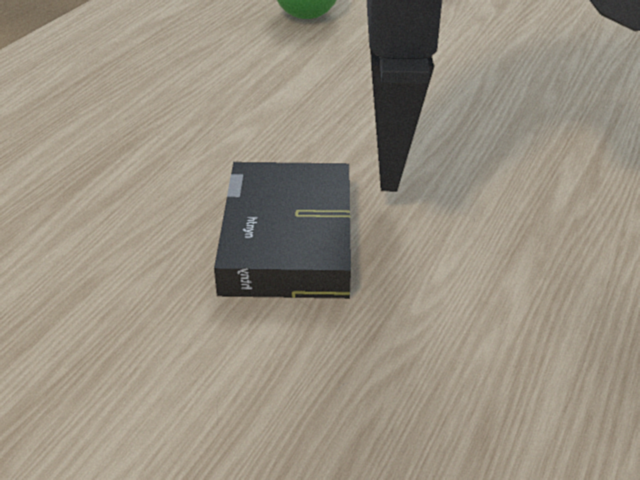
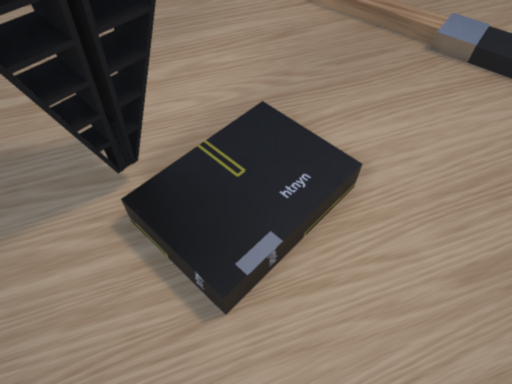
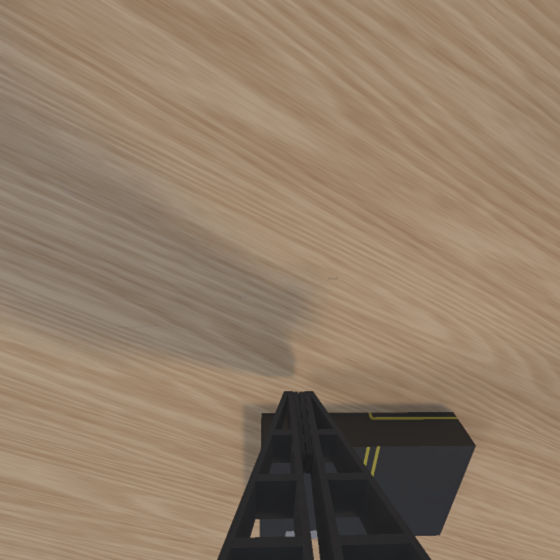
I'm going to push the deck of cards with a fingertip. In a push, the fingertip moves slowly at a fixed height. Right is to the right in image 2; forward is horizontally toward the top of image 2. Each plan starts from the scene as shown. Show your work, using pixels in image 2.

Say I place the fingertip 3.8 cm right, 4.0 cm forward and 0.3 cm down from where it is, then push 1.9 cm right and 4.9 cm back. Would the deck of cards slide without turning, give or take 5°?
Center of mass: [246, 192]
Path: [209, 111] to [241, 182]
Looking along the push, its line passes 0.1 cm right of the center of mass.
That leaves almost no lever to turn it.
Answer: Yes.

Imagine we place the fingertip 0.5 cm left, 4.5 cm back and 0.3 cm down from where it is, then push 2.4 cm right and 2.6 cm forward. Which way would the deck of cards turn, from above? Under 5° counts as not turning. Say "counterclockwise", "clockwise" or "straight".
Center of mass: [246, 192]
Path: [90, 248] to [158, 198]
Looking along the push, its line passes 2.6 cm left of the center of mass.
Pushing on the left turns it clockwise.
Answer: clockwise

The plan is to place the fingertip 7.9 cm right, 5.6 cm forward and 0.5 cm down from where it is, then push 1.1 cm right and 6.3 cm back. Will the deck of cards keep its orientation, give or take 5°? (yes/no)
Center of mass: [246, 192]
Path: [283, 95] to [311, 180]
Looking along the push, its line passes 3.2 cm left of the center of mass.
Pushing on the left turns it clockwise.
Answer: no
